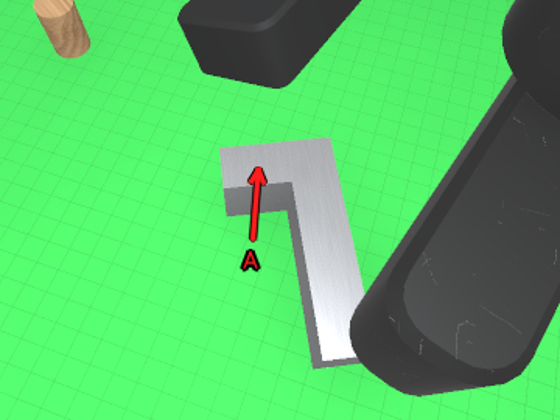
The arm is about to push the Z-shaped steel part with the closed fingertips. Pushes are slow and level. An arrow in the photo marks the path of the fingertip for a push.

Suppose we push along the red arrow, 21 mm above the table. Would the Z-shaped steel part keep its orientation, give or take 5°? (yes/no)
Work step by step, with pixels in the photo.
The push goes from (252, 238) to (258, 169).
In the photo, it goes mostly up.
The center of mass is at (321, 249).
The push's line passes left of the center of mass.
Pushing up, left of the center of mass, turns it clockwise.
Answer: no
